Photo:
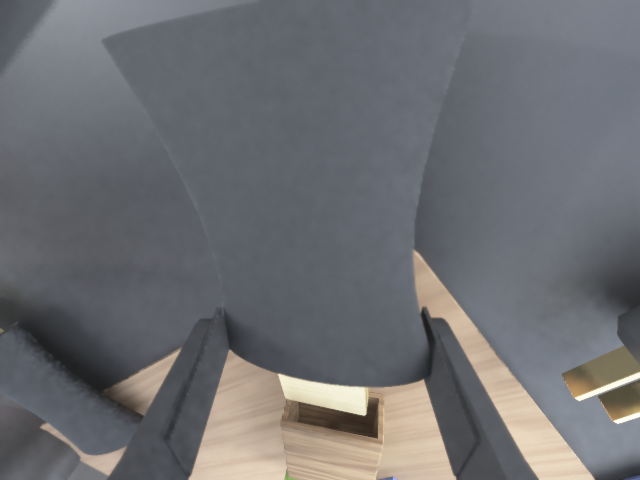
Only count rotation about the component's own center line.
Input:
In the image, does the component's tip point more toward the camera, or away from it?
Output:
away

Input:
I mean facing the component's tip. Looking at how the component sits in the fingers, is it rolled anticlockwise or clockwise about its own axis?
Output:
anticlockwise
